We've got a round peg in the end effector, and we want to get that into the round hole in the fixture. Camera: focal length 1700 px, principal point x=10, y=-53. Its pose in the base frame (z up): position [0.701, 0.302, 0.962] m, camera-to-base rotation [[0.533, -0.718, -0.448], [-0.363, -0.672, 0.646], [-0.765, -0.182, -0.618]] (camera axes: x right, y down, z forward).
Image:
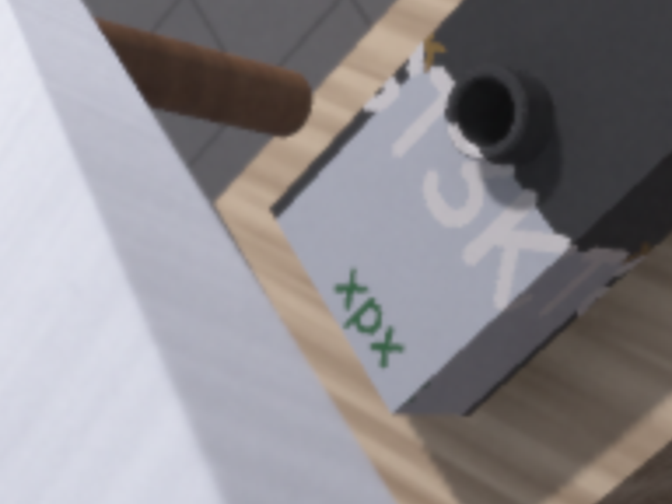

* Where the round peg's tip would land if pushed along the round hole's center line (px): x=441, y=133
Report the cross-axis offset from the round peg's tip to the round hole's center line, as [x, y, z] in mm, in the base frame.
[5.5, -1.9, 0.0]
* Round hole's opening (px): x=483, y=112
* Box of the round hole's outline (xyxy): [454, 78, 513, 146]
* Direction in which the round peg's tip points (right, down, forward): [0.75, 0.22, 0.63]
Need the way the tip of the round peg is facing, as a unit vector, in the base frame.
[-0.04, -0.01, -1.00]
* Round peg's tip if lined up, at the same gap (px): x=327, y=80
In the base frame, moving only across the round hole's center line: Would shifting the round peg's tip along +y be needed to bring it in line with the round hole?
No
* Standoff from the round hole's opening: 26 mm
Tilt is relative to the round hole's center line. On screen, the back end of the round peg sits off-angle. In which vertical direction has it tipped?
Up
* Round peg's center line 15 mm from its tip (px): x=186, y=79
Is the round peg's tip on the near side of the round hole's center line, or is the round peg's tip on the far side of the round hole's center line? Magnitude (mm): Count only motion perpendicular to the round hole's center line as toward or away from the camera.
5 mm to the far side
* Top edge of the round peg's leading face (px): x=292, y=70
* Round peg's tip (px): x=285, y=103
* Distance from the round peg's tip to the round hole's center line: 6 mm
